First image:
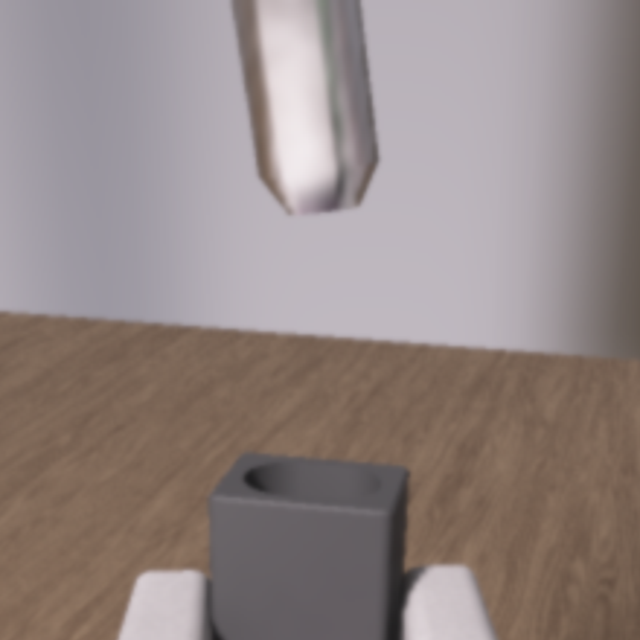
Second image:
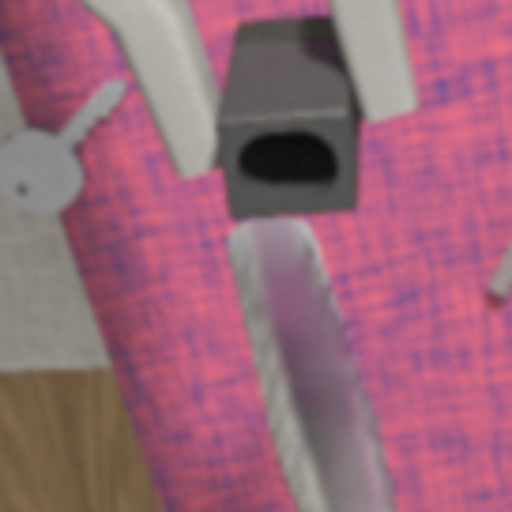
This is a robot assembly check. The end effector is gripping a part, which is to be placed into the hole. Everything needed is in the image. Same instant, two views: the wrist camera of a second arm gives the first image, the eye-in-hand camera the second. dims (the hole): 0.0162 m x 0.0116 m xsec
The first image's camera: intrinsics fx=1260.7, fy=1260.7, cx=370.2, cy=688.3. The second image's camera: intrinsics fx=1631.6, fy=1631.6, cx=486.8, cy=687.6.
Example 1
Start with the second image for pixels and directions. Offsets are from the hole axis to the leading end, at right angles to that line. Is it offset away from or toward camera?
Toward
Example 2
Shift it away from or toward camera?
Away
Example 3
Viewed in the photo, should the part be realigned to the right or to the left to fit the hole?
Right
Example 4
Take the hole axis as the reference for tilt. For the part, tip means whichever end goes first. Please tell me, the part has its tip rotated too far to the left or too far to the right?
Too far to the left.
